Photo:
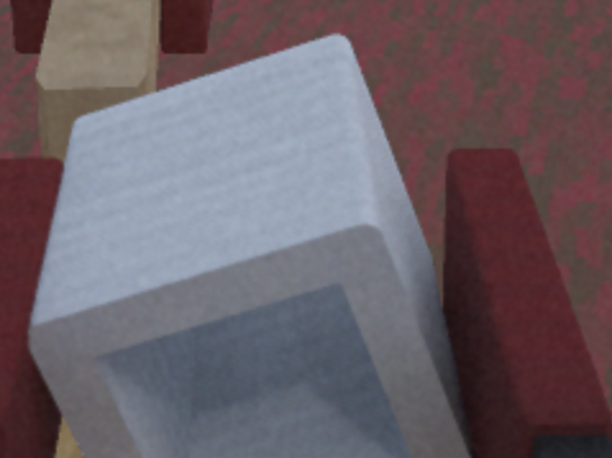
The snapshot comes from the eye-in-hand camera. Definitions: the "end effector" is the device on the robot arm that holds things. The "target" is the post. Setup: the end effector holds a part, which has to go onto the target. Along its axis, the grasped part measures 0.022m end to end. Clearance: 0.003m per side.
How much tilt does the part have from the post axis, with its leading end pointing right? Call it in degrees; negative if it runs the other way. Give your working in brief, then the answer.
Leading end at (255, 192)
20 mm back along its center line: (259, 399)
If it were straight, that would be at (271, 402)
The difference has a component of 11.5 px left
At about 16.58 px/mm, that's 11.5 / 16.58 = 0.7 mm
Its rear end leans asin(0.7 / 20) = 2° that way, so its leading end points right
Answer: 2

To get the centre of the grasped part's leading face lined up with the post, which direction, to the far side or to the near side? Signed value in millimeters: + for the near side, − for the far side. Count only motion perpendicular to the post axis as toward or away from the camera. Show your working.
Leading end at (255, 192), post at (93, 128)
Gap along the axis ≈ 9.3 mm
Pushed straight on, it lands at (250, 122)
Its miss has a component of 8.2 px to the near side
Scale that way ≈ 10.53 px/mm
Offset = 8.2 / 10.53 = 0.8 mm
Answer: -0.8

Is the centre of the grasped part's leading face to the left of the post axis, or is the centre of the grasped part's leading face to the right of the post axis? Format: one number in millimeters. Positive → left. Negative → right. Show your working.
Leading end at (255, 192), post at (93, 128)
Gap along the axis ≈ 9.3 mm
Pushed straight on, it lands at (250, 122)
Its miss has a component of 156.1 px right
Scale that way ≈ 12.15 px/mm
Offset = 156.1 / 12.15 = 12.8 mm
Answer: -12.8

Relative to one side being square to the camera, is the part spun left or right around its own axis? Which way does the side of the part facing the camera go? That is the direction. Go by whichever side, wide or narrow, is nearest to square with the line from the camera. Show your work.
Across its leading end, its midline runs from (122, 234) to (391, 150)
Square to the camera, that would run from (112, 195) to (398, 190)
So it's rolled about 19° left
Answer: Left

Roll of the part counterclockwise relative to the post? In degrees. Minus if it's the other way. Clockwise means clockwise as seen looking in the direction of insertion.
19

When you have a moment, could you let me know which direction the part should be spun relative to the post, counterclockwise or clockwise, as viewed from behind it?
Clockwise

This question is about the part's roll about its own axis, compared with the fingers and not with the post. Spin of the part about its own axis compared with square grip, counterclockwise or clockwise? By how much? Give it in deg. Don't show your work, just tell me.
Counterclockwise, 19 degrees

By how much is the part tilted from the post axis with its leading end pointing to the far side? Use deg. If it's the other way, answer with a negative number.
1

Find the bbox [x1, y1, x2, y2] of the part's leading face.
[68, 28, 434, 344]

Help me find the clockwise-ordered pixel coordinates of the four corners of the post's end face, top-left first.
(44, 89), (137, 86), (141, 165), (50, 169)

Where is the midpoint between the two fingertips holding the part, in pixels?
(256, 244)

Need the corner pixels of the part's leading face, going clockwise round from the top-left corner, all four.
(68, 118), (344, 28), (434, 264), (172, 344)

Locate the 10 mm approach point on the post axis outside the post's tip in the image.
(83, 206)

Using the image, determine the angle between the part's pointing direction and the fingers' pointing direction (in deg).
0 degrees

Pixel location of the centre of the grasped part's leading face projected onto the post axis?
(84, 199)

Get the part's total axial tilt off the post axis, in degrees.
2 degrees
